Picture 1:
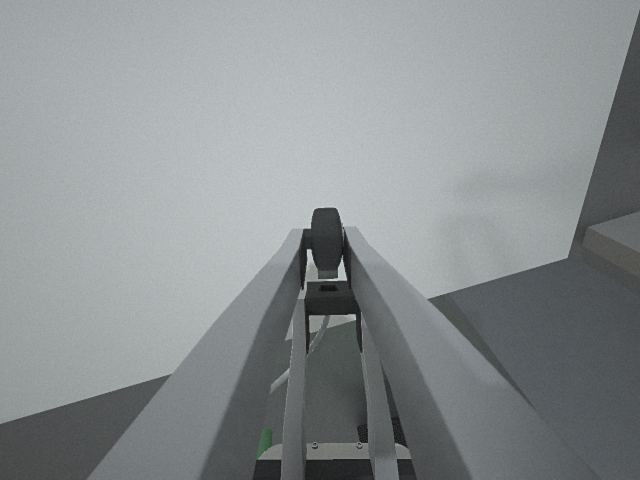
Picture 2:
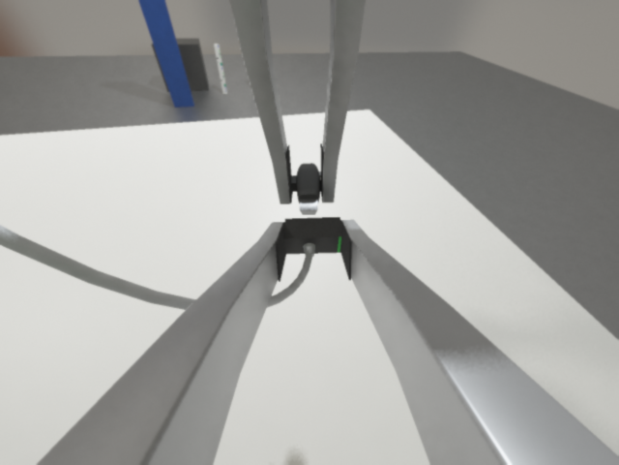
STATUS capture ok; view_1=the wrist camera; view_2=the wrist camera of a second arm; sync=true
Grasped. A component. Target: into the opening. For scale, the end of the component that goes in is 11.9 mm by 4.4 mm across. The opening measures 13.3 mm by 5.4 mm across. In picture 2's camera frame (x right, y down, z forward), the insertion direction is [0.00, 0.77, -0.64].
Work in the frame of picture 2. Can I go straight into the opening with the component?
Yes. It's lined up and straight, so slide it straight in.
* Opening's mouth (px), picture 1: (328, 288)
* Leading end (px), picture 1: (327, 276)
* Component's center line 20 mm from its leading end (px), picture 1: (327, 251)
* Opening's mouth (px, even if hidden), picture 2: (309, 225)
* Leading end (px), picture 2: (308, 212)
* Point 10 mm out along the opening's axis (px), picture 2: (308, 213)
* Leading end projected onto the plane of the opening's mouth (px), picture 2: (309, 225)
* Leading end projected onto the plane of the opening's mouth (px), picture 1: (328, 288)
